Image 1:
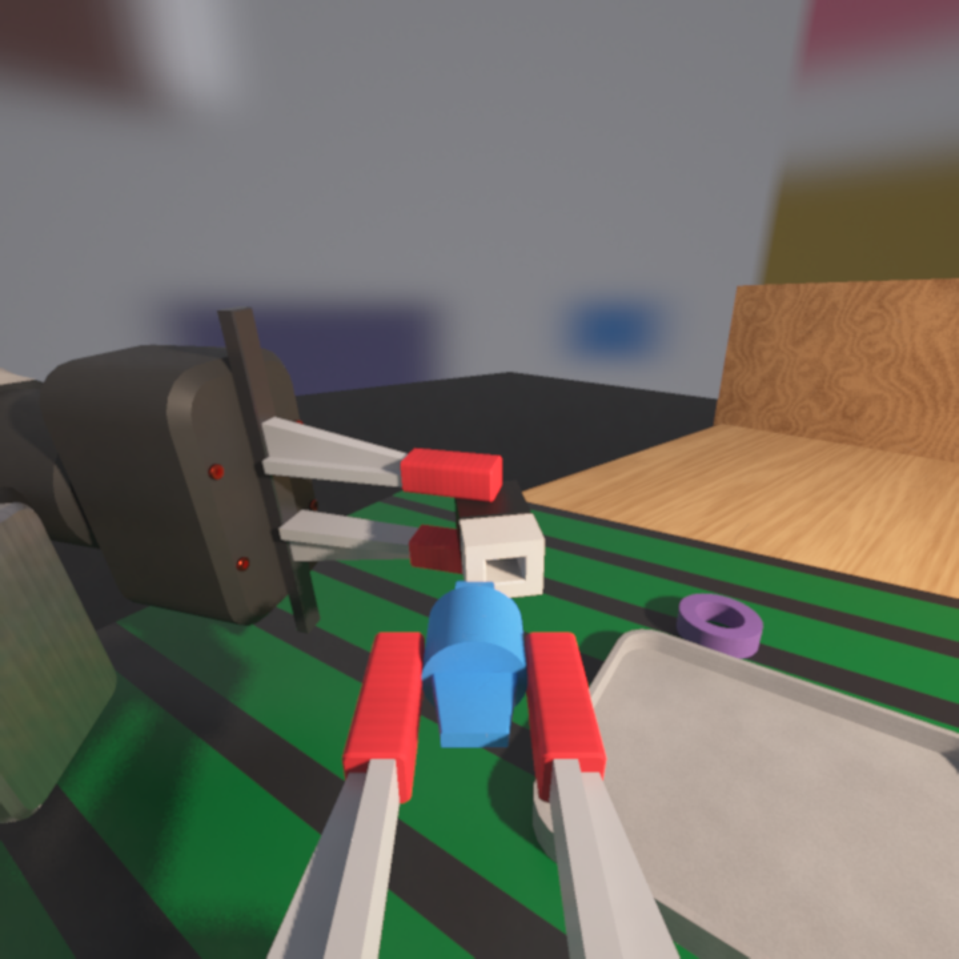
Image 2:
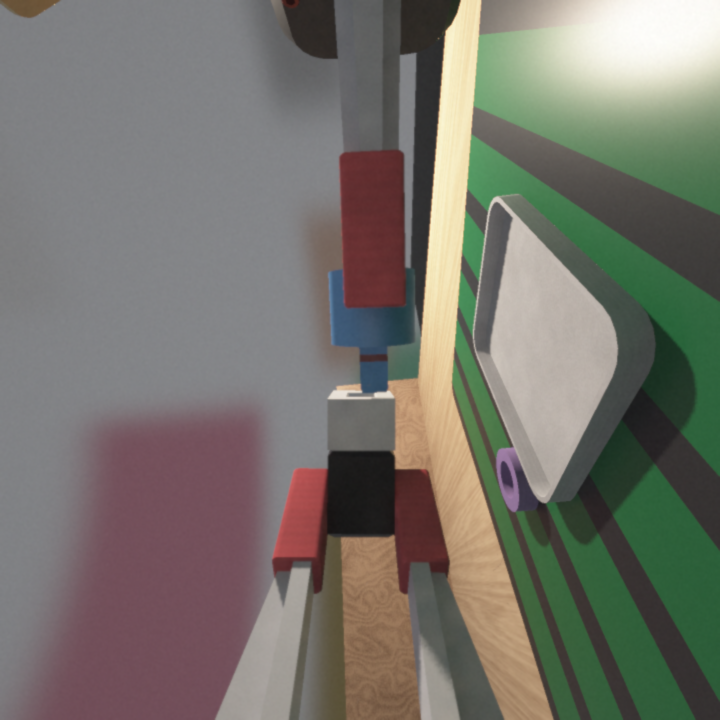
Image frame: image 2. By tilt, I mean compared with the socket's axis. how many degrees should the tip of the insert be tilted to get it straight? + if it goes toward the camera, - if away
+7.3°

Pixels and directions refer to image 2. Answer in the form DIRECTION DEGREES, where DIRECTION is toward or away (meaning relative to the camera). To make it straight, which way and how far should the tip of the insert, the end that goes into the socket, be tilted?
toward 7.3

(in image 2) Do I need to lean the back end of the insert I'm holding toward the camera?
No.

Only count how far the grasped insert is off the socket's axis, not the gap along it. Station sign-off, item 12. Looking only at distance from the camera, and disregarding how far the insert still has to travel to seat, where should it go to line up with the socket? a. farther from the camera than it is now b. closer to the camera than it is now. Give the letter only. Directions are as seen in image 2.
a

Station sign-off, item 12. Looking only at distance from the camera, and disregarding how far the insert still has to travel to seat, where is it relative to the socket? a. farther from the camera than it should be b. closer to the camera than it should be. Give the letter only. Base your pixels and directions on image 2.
b

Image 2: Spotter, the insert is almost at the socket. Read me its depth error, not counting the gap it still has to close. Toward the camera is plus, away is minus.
+8 mm

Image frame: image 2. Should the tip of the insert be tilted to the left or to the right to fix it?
The tip should be tilted to the left.

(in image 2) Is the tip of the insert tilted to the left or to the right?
The tip is tilted to the right.

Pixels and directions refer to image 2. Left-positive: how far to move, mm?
3 mm

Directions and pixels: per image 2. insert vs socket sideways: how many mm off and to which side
3 mm, right
